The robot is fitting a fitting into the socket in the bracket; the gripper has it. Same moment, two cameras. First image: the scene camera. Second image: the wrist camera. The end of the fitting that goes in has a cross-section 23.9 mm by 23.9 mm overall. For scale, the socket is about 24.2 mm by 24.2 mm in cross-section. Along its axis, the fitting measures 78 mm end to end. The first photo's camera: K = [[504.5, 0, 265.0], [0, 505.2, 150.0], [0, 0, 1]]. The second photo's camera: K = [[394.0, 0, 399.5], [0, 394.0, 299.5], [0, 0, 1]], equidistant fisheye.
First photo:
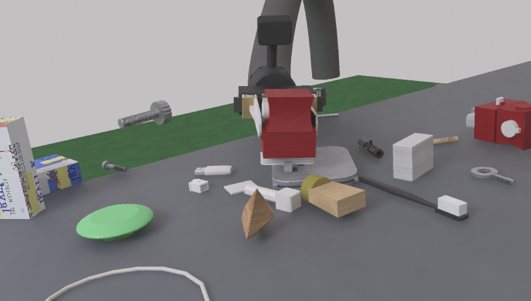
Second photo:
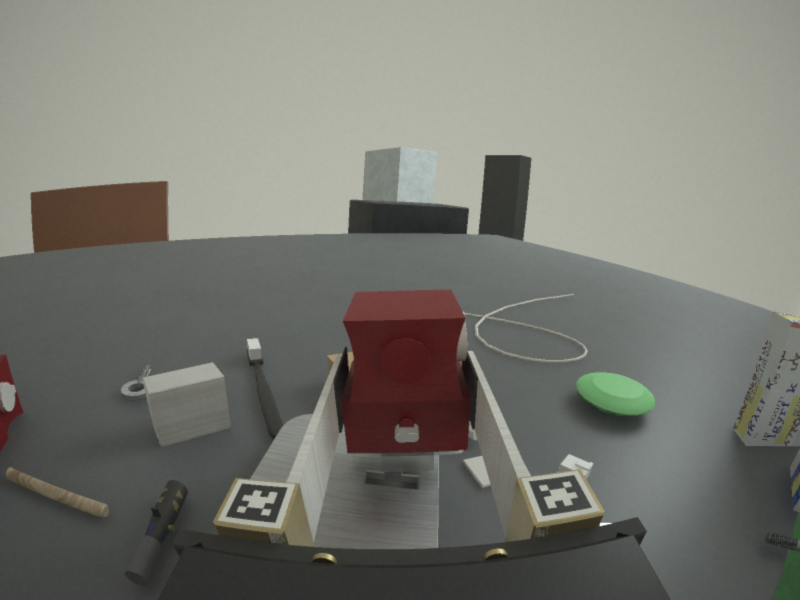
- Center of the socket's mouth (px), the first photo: (292, 167)
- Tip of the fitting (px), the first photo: (287, 168)
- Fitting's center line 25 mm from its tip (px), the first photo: (287, 144)
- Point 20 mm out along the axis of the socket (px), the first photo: (291, 149)
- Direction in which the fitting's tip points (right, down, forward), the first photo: [-0.01, 0.96, 0.30]
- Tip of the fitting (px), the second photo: (407, 456)
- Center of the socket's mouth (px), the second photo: (393, 468)
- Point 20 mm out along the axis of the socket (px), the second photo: (396, 435)
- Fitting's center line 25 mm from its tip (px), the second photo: (406, 414)
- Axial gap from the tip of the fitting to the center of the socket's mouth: 2.5 mm
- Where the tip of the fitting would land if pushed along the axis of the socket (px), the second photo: (407, 460)
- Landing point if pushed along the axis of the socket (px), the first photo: (287, 170)

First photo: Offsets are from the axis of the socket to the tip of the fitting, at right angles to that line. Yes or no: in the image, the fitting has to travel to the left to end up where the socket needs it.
No

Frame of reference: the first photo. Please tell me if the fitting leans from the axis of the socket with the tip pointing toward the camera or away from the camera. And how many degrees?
0 degrees

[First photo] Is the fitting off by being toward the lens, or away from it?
Toward the lens, 7.7 mm.

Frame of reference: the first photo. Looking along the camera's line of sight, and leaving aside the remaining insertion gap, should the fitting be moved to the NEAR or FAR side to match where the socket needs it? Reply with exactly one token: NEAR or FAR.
FAR

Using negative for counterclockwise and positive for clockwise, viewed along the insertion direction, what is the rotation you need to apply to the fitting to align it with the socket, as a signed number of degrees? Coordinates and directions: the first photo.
+5°

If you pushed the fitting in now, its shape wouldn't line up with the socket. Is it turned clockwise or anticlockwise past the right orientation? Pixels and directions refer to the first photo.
It's turned anticlockwise past it.

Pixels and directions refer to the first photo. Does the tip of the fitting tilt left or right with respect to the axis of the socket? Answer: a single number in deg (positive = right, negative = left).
-6

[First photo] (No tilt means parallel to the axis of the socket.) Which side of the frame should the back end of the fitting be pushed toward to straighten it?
Left

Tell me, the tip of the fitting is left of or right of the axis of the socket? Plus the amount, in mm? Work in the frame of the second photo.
Right, 6.3 mm
